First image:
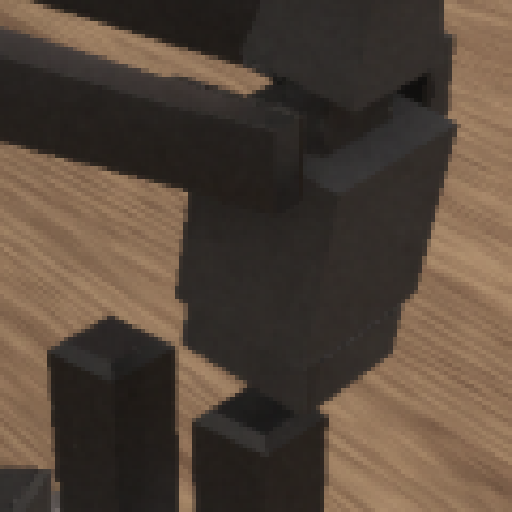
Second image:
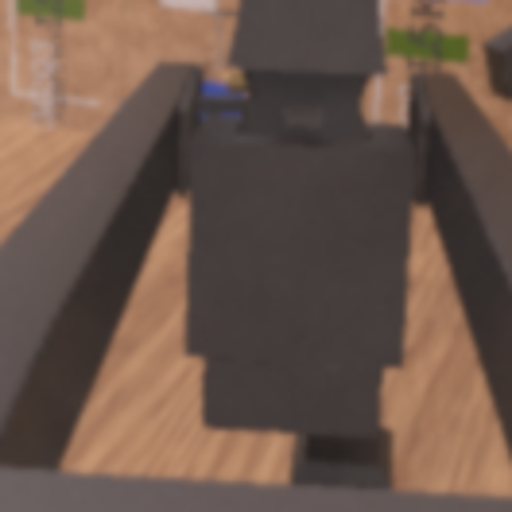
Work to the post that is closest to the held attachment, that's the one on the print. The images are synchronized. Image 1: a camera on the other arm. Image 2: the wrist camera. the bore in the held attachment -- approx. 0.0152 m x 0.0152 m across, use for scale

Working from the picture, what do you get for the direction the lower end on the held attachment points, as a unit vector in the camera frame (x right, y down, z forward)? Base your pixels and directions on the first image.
[-0.16, 0.73, 0.66]
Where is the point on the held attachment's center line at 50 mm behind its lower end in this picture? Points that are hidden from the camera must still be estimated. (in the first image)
(343, 56)
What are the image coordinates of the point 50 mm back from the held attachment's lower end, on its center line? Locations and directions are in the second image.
(306, 61)
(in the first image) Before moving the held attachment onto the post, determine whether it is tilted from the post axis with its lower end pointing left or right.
Left
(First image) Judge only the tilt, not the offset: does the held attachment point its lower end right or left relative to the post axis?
Left
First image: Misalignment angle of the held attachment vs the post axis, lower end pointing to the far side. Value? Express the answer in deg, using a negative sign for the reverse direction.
6
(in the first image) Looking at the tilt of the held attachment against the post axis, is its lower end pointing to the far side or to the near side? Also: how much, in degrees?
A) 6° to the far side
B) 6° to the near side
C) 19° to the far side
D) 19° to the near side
A
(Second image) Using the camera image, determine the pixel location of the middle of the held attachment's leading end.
(291, 401)
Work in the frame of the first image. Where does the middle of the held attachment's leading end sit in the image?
(287, 347)
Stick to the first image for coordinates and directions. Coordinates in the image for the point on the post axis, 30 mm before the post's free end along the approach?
(261, 232)
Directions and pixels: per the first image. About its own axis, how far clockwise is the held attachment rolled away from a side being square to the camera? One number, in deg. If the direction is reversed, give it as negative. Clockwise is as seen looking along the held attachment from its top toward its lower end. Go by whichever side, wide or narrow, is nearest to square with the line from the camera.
30
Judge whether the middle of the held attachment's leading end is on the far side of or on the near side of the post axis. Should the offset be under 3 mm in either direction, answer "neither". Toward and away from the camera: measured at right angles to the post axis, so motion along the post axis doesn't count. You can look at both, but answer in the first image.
Far side
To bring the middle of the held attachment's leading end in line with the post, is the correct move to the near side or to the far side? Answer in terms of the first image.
Near side
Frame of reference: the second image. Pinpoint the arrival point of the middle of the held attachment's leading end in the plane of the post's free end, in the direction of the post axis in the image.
(289, 441)
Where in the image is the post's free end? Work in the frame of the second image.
(343, 442)
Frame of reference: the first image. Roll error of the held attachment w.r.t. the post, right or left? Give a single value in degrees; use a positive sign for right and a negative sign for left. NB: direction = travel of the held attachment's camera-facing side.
3
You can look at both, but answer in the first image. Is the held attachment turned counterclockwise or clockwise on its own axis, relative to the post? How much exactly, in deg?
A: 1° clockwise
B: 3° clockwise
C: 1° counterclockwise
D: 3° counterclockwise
D
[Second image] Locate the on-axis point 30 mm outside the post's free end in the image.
(353, 256)
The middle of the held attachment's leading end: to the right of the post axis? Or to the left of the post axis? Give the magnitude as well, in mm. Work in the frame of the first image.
Right, 4.2 mm
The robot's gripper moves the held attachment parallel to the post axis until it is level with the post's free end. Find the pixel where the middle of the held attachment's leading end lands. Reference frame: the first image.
(287, 384)
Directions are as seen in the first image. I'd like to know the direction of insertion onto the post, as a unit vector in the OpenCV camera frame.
[-0.02, 0.81, 0.59]
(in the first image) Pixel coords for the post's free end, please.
(260, 407)
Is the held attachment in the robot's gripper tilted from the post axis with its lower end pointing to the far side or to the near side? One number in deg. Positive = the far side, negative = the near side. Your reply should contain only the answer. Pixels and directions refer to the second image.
-10
